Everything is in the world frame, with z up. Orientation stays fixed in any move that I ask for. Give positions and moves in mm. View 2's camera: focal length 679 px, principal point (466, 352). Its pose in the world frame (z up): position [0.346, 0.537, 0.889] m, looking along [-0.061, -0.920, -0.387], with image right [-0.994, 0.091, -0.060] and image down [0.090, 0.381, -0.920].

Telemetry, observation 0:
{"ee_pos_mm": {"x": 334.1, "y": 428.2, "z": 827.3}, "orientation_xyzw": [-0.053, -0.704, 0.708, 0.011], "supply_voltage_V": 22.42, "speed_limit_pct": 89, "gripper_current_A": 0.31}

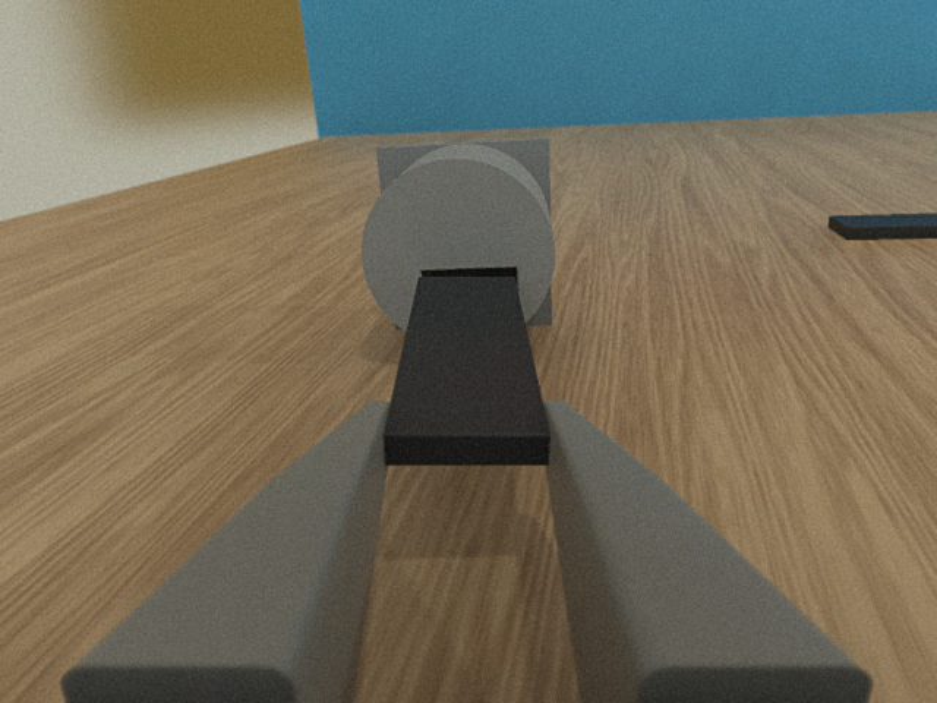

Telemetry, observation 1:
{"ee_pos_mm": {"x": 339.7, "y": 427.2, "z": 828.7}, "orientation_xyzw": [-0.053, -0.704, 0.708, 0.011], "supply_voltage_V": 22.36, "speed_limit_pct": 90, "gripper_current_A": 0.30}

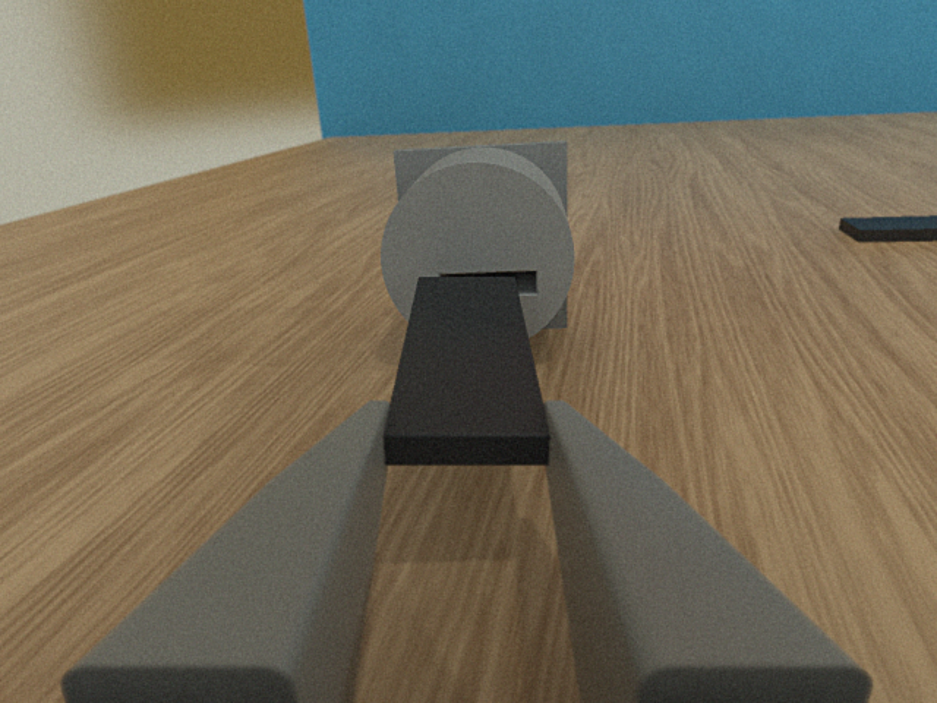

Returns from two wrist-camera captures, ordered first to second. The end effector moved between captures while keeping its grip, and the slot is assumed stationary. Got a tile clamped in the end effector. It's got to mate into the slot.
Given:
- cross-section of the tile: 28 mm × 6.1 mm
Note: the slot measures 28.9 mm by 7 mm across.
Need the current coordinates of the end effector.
{"x": 339.7, "y": 427.2, "z": 828.7}
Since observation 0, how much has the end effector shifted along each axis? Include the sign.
{"x": 5.6, "y": -1.0, "z": 1.4}
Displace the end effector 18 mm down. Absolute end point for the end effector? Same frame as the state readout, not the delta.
{"x": 339.7, "y": 427.2, "z": 810.7}
